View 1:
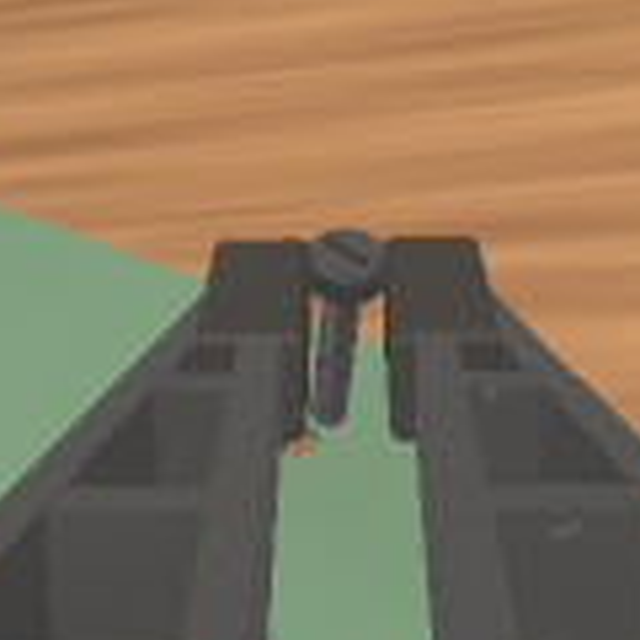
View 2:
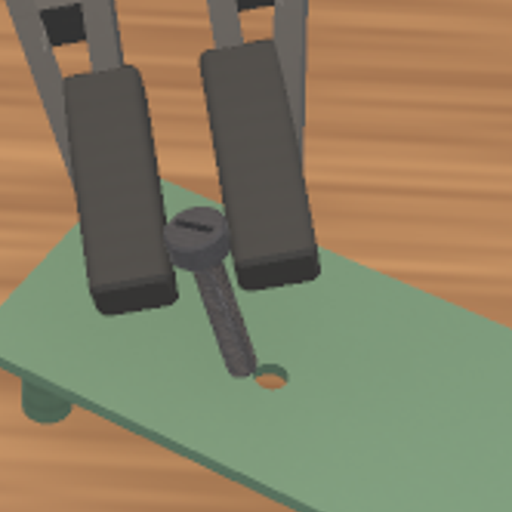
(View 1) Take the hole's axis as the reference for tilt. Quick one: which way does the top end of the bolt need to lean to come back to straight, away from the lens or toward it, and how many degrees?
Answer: Away from the lens, 8°
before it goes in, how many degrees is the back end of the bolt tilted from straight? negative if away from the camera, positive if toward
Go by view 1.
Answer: +8°
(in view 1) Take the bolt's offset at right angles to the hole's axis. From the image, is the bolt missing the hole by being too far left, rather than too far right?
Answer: No
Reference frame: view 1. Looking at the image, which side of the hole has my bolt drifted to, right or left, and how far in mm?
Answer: Right, 3 mm
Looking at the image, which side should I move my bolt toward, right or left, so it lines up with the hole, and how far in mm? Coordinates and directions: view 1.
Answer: Left, 3 mm
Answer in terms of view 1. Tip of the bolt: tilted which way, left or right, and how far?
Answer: 16° to the left
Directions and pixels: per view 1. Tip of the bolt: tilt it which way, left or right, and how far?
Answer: 16° to the right
